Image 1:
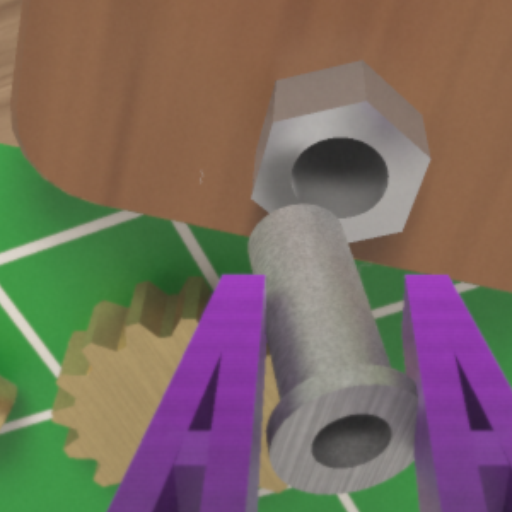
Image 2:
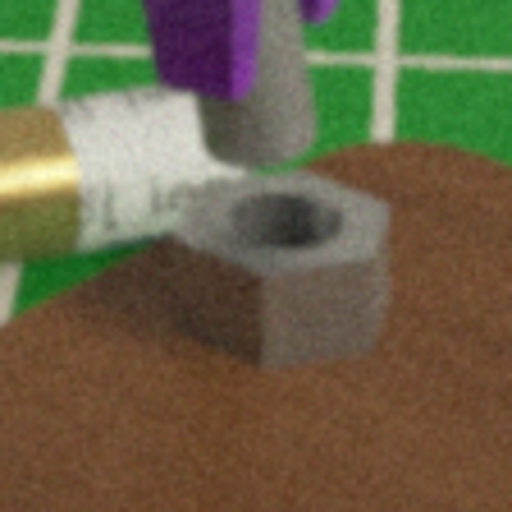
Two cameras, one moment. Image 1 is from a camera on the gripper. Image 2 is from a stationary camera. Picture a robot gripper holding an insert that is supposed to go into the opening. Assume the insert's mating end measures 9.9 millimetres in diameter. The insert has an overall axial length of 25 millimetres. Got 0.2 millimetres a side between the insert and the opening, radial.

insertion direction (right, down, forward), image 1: [0.00, -0.50, 0.87]
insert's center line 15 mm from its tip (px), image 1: (327, 352)
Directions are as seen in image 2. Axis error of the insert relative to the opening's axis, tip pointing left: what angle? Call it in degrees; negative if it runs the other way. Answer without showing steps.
-7.8
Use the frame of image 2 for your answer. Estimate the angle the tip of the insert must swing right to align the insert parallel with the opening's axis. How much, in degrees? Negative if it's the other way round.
-7.8
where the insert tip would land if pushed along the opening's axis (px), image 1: (297, 212)
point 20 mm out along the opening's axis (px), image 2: (284, 5)
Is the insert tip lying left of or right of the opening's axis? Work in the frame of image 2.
left
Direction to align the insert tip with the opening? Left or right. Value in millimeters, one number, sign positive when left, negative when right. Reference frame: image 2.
-2.1
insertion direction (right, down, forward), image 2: [0.04, 0.94, 0.35]
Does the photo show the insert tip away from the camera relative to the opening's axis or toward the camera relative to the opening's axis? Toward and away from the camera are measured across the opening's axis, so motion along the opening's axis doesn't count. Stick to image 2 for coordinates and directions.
away
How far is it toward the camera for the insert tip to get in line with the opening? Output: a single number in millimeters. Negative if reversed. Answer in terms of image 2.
5.9
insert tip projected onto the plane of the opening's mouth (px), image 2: (258, 188)
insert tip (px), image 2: (258, 134)
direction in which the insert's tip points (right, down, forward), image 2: [0.19, 0.86, 0.47]
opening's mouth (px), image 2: (282, 221)
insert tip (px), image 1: (296, 242)
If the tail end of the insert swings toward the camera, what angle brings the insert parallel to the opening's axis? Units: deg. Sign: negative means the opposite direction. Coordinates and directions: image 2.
-9.0
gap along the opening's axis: 5.1 mm
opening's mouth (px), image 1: (339, 178)
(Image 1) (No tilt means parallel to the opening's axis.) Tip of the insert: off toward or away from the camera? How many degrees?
Toward, 3.5°
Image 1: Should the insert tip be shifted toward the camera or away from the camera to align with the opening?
toward
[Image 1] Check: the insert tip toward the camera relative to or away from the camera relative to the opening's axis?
away
